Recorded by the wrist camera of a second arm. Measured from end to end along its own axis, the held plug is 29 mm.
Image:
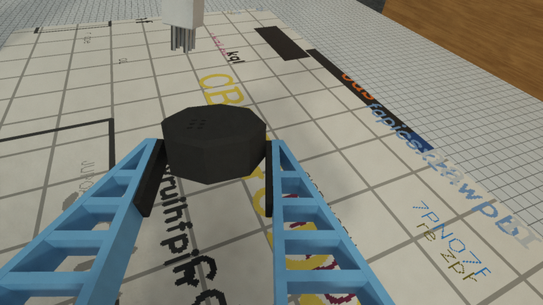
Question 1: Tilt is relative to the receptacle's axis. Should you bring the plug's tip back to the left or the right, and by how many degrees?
The right, 9°

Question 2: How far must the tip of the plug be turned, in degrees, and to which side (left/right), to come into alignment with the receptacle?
9 degrees, right

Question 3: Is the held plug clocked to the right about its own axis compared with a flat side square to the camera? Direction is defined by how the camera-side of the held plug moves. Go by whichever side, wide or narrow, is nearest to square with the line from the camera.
No

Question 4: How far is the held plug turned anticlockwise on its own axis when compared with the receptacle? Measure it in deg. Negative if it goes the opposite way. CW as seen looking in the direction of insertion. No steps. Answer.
-3

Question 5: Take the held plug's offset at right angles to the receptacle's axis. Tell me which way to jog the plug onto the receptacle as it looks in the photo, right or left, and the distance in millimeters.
Right, 1.2 millimeters

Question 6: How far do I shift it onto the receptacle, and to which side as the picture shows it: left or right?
1.2 mm to the right

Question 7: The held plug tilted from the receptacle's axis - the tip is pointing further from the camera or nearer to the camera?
Further

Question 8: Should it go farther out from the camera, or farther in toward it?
Farther out from the camera, 4.8 mm.

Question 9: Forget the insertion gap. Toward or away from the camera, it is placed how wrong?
Too much toward the camera
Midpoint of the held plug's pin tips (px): [183, 49]
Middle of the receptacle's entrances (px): [196, 123]
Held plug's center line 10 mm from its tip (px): [184, 11]
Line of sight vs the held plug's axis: 77 degrees
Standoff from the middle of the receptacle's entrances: 26.0 mm
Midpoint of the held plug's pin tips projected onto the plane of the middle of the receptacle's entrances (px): [193, 129]
